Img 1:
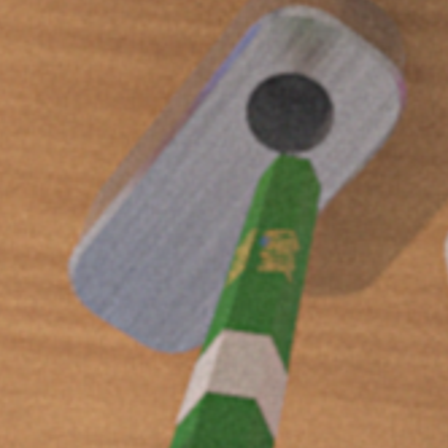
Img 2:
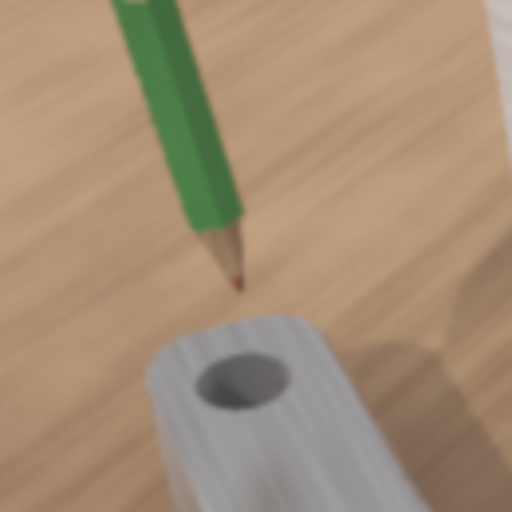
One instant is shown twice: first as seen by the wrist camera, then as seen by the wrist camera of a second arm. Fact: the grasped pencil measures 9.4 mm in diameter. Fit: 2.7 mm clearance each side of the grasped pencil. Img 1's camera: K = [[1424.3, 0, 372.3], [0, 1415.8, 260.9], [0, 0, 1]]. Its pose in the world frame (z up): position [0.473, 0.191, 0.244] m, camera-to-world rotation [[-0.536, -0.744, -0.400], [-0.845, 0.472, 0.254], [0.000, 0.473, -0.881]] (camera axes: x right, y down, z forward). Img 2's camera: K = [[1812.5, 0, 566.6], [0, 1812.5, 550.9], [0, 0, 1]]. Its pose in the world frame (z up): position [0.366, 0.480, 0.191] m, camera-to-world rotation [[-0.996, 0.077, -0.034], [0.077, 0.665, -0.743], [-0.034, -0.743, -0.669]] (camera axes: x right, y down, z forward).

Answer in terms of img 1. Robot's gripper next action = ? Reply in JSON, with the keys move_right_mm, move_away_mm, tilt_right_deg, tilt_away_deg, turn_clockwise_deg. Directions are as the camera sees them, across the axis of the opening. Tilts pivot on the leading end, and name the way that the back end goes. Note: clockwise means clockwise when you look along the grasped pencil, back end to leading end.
{"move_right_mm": -1.9, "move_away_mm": -0.9, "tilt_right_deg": 2, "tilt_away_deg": 8, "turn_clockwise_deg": 0}
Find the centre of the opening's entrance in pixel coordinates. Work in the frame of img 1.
(290, 113)
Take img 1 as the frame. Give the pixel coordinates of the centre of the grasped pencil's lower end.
(296, 159)
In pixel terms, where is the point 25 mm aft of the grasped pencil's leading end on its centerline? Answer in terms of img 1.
(284, 207)
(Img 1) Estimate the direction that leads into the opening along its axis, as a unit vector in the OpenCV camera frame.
[0.00, -0.47, 0.88]
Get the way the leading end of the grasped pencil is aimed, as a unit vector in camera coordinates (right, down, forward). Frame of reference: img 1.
[0.02, -0.34, 0.94]
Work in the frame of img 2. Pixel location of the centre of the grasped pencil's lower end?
(240, 291)
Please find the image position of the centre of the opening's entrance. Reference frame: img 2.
(243, 381)
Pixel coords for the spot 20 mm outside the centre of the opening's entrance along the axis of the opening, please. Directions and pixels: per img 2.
(222, 271)
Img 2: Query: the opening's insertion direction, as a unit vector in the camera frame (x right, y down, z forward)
[0.03, 0.74, 0.67]
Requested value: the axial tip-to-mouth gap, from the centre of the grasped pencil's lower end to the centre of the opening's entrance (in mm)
15.8
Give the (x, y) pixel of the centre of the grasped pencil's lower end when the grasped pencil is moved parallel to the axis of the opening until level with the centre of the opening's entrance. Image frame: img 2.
(256, 376)
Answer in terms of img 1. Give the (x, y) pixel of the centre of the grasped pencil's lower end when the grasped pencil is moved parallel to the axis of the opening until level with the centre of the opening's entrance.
(301, 120)
